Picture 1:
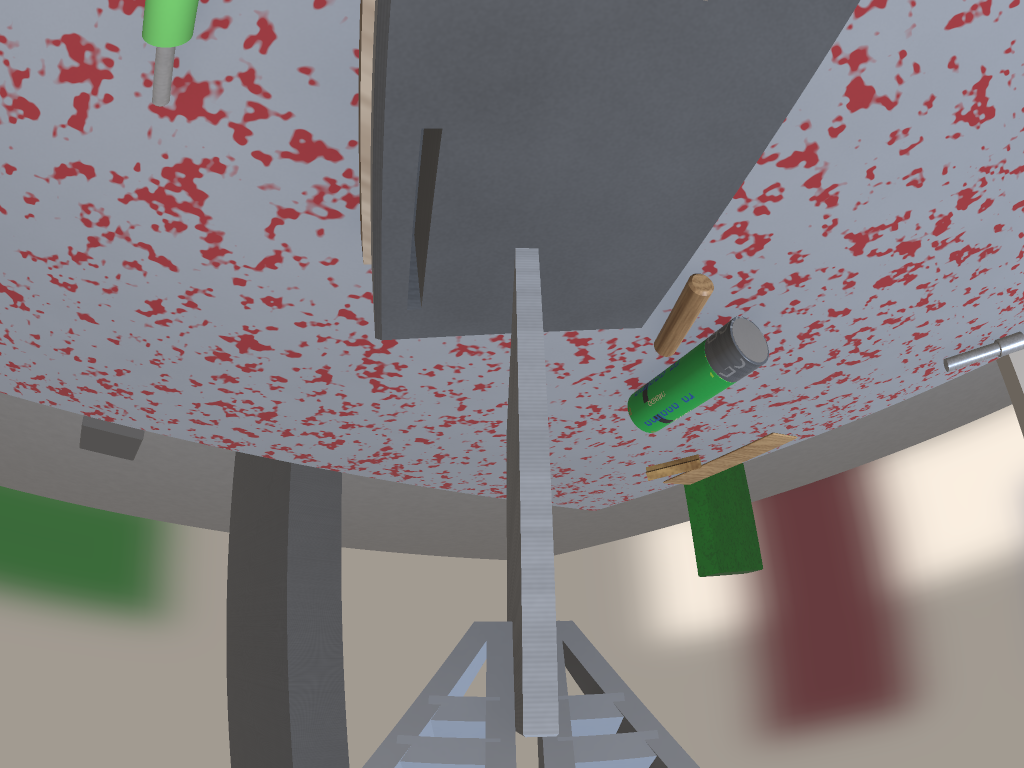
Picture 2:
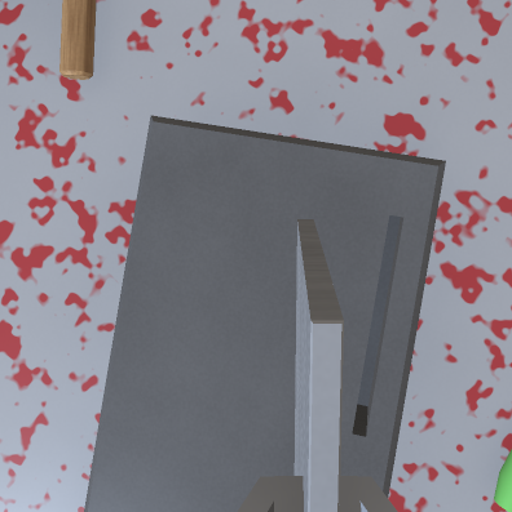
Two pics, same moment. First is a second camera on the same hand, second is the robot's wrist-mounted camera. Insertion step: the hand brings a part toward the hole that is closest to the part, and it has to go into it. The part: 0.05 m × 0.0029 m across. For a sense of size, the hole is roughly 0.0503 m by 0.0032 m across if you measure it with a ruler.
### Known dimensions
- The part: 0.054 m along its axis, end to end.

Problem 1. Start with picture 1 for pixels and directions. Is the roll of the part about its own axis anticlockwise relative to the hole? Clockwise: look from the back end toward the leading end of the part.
yes
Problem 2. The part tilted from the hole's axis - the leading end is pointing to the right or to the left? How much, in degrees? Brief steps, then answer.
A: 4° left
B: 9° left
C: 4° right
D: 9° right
Leading end at (518, 363)
50 mm back along its center line: (524, 698)
If it were straight, that would be at (579, 690)
The difference has a component of 58.3 px to the left
At about 7.75 px/mm, that's 58.3 / 7.75 = 7.5 mm
Its back end leans asin(7.5 / 50) = 9° that way, so its leading end points to the right
So: D
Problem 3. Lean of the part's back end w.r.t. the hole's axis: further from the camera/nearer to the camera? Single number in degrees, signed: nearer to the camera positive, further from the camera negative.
9
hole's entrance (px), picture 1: (420, 235)
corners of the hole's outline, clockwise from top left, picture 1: (421, 128), (442, 128), (421, 309), (407, 310)
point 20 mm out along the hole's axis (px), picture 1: (430, 327)
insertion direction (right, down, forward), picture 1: [-0.16, -0.89, 0.42]
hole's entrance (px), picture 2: (377, 325)
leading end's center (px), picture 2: (303, 355)
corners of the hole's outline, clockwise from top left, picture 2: (389, 214), (403, 217), (366, 437), (352, 433)
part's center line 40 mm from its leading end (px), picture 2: (314, 490)
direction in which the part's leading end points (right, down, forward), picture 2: [-0.02, -0.14, 0.99]
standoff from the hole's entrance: 29.0 mm
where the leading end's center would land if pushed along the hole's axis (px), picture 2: (319, 325)
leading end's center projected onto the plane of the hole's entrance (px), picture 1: (491, 225)
